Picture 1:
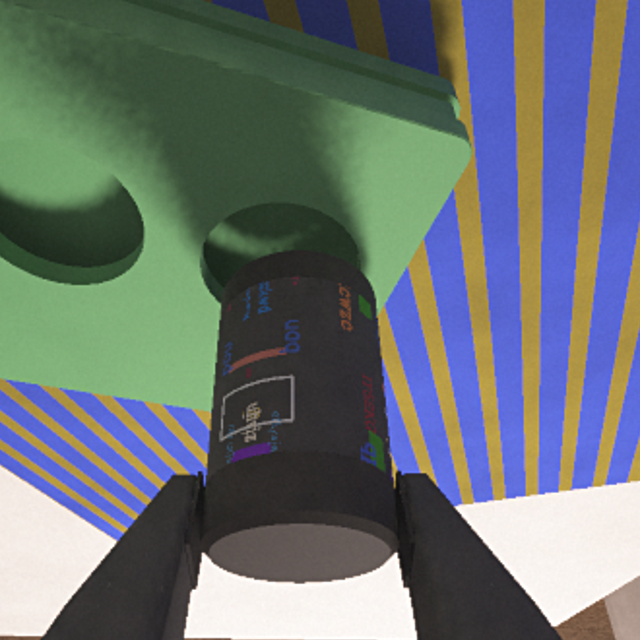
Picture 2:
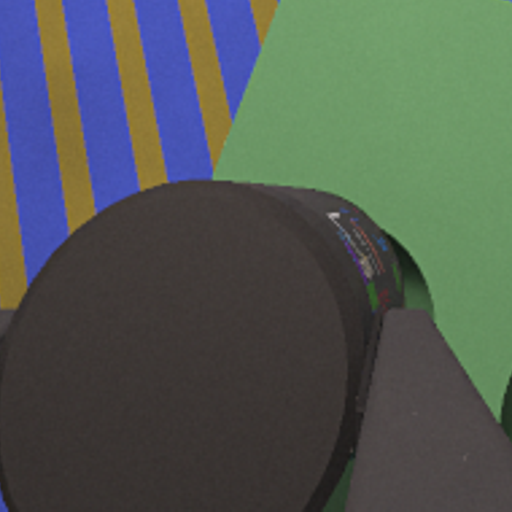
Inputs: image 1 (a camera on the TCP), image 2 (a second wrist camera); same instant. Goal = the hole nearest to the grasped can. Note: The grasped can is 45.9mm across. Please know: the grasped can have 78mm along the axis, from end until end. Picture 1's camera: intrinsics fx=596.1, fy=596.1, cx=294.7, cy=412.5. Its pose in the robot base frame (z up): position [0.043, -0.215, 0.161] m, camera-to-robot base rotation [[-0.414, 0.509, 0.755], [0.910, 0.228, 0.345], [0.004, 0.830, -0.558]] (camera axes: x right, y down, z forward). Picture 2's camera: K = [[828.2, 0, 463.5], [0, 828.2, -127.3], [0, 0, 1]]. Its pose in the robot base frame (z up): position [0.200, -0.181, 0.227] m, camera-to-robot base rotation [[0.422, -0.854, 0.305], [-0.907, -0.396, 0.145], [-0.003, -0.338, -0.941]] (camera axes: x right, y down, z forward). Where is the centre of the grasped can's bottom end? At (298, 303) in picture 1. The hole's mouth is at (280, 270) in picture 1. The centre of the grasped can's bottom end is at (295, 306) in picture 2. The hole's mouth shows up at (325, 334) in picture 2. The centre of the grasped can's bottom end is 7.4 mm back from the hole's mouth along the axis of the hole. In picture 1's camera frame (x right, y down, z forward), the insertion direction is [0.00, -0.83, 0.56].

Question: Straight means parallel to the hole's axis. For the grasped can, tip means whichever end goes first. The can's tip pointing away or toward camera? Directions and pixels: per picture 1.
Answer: toward

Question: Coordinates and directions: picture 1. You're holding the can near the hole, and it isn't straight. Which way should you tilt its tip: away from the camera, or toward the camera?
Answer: away

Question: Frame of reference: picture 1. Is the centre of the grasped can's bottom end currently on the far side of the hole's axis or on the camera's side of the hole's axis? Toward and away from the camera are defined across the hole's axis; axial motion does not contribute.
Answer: far side
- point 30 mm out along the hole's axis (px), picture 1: (279, 348)
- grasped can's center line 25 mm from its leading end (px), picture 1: (298, 371)
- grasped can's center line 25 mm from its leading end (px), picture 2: (269, 322)
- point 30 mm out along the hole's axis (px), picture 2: (298, 365)
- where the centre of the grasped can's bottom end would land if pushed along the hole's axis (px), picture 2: (302, 300)
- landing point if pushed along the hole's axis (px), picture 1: (298, 286)

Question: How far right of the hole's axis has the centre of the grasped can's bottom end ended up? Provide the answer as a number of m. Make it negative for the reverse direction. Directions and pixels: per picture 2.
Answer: -0.0053
